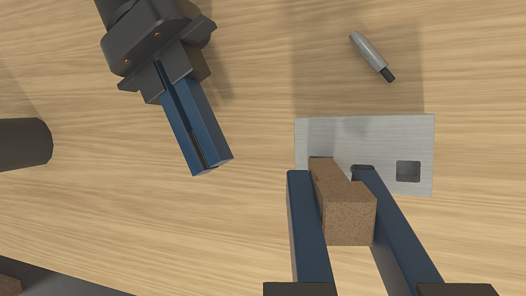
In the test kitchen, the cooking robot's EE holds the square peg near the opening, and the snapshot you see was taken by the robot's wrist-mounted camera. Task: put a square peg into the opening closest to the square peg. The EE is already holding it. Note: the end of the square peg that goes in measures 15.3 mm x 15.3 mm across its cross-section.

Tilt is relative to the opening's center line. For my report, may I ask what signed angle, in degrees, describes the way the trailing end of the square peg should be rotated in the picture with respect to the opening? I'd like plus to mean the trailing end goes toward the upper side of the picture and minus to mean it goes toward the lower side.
+6°

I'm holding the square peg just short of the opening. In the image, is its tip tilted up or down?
Up

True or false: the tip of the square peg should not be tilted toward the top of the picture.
True

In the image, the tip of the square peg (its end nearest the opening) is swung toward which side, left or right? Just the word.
left
